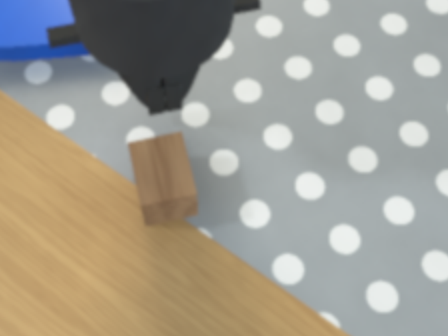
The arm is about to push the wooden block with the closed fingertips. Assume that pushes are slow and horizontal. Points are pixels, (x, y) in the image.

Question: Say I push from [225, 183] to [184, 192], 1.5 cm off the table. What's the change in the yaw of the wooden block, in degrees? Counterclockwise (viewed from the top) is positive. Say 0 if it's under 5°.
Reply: -35
